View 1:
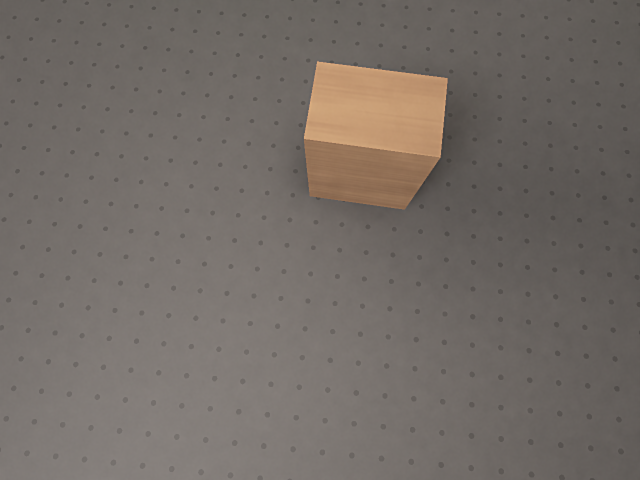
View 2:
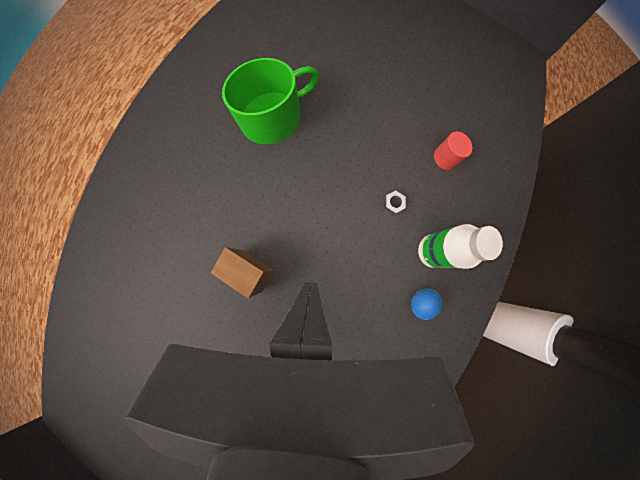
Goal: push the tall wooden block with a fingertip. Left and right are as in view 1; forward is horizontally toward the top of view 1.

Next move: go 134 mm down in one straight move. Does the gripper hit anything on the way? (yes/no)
no
